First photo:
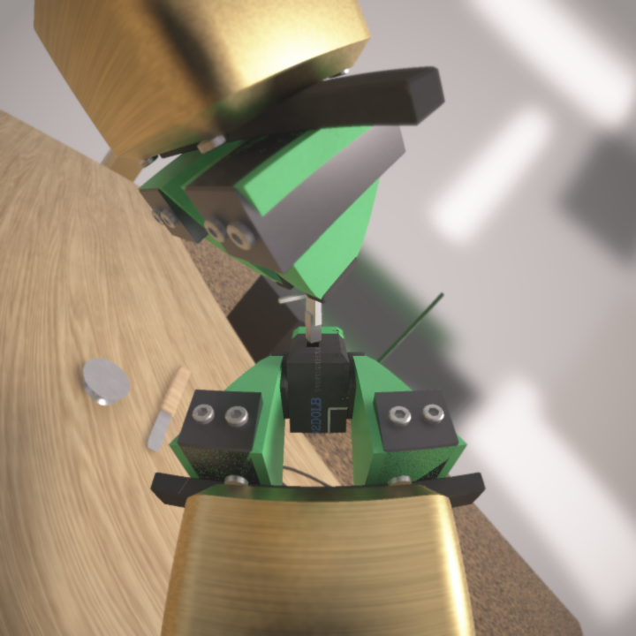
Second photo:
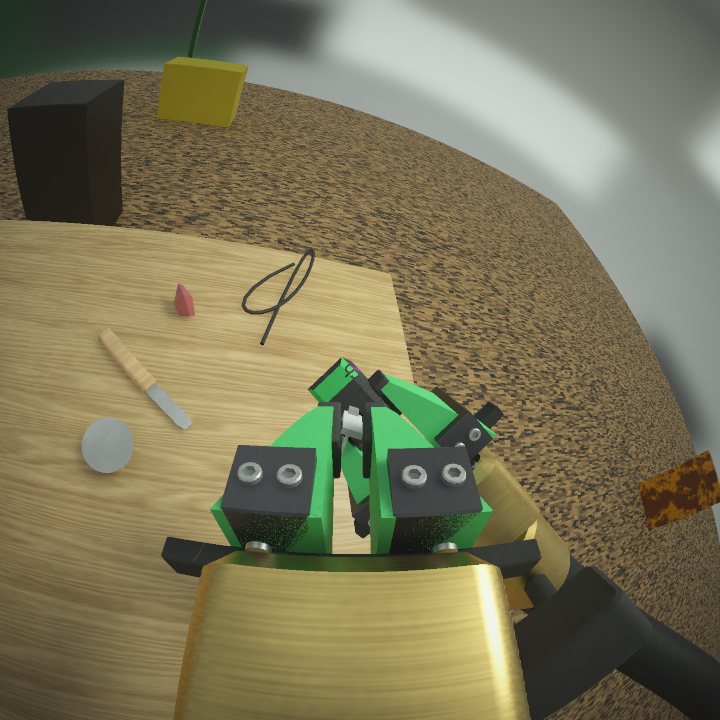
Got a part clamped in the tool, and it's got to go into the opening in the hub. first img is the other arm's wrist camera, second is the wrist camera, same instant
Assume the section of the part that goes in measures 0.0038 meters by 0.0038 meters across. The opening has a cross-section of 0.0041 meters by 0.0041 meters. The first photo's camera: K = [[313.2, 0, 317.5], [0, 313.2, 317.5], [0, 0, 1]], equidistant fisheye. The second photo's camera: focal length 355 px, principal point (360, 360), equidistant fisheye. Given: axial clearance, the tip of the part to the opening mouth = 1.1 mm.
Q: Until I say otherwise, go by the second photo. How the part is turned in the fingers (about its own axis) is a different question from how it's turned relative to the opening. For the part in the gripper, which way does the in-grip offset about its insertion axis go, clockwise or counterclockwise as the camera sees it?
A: clockwise
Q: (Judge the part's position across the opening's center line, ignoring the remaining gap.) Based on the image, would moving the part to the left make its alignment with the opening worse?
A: Yes
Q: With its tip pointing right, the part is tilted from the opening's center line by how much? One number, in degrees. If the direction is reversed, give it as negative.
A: -8
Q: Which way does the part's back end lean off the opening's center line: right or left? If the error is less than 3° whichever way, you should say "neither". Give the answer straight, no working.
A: right
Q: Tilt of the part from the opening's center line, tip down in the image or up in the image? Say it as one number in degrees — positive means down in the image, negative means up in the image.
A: -8
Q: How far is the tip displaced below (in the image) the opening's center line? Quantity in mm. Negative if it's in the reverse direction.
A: -1.5
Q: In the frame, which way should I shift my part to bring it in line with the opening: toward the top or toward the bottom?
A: bottom
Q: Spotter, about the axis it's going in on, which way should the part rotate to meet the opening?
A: Clockwise
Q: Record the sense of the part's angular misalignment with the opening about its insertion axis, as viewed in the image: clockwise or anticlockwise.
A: anticlockwise
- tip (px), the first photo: (313, 339)
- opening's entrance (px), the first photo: (312, 344)
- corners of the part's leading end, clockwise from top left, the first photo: (305, 337), (316, 335), (321, 340), (310, 343)
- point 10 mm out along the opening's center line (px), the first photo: (312, 314)
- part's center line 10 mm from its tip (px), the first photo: (313, 311)
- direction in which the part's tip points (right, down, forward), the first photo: [0.00, 0.88, 0.47]
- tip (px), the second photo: (352, 411)
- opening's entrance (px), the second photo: (355, 415)
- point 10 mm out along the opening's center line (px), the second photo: (351, 417)
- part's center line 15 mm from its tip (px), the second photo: (352, 421)
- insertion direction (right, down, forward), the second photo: [0.12, 0.07, 0.99]
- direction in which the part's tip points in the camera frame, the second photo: [-0.02, -0.07, 1.00]
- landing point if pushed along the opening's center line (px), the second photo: (352, 411)
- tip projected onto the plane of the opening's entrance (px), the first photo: (313, 342)
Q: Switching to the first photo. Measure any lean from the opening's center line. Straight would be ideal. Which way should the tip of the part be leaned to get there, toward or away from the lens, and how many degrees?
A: Toward the lens, 11°
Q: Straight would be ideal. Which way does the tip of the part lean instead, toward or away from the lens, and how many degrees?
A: Away from the lens, 11°
